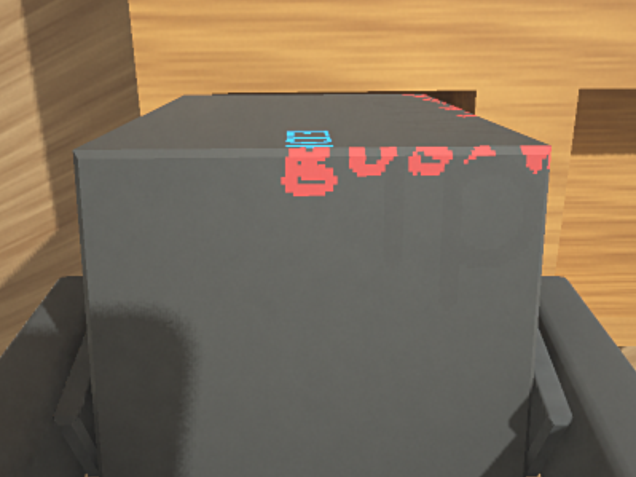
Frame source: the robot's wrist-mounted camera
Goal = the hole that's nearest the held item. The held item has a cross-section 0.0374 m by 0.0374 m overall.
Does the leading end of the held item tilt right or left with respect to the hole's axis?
left
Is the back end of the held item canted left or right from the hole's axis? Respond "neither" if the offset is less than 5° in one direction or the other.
neither
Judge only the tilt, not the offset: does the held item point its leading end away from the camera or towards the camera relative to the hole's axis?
away
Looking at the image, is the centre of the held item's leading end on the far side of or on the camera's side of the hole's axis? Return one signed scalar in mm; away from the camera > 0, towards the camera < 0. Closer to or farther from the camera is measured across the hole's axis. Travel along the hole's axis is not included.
-3.6
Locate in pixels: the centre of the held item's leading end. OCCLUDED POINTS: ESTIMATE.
[304, 208]
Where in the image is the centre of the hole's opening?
[343, 213]
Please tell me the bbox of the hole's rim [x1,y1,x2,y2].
[211, 90, 476, 320]
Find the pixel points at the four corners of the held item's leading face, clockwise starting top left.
[188, 98], [418, 97], [411, 309], [197, 313]
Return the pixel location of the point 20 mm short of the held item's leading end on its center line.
[308, 258]
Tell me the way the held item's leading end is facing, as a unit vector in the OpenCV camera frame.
[-0.04, -0.17, 0.99]
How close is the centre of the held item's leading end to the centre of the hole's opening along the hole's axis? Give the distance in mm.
5.3 mm
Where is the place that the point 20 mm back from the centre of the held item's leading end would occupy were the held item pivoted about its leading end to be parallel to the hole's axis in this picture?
[301, 274]
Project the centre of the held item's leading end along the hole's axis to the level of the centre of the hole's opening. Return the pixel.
[305, 195]
